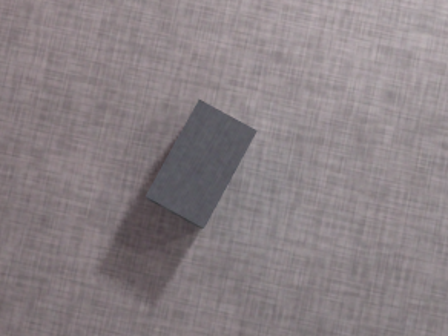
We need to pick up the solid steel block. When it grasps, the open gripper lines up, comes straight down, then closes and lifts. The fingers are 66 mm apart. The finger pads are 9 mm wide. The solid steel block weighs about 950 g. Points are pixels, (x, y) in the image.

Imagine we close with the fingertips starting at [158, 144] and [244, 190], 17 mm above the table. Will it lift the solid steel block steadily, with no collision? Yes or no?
Yes
